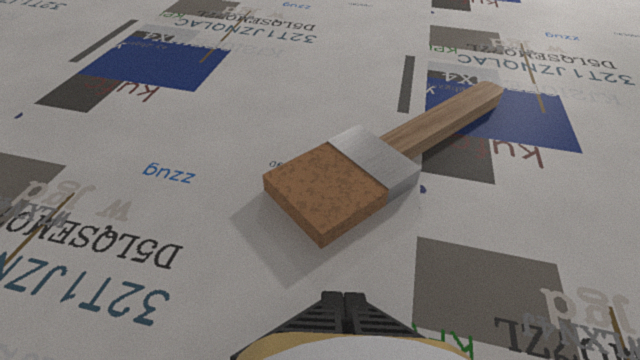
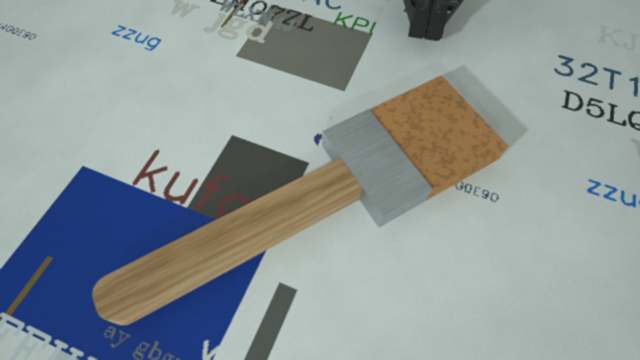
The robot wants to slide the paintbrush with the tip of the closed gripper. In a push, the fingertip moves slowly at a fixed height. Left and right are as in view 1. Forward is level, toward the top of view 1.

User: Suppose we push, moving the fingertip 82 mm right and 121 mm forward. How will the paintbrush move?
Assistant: It slides along with almost no turn.

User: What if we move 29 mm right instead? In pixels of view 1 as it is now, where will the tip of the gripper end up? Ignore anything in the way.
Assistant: (413, 304)

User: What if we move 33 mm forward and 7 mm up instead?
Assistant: (340, 227)
